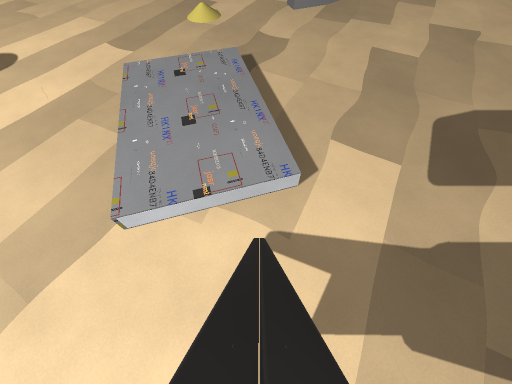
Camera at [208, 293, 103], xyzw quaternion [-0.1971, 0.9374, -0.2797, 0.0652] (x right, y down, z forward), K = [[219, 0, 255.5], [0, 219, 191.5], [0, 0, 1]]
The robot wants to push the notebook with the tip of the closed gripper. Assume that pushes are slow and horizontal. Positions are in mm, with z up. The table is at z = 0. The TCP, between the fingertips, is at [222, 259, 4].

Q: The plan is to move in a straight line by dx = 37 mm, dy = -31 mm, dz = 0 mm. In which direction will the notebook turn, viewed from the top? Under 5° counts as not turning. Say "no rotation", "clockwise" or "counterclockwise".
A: no rotation

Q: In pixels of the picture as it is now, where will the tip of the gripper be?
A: [222, 170]

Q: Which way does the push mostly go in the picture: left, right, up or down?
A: up
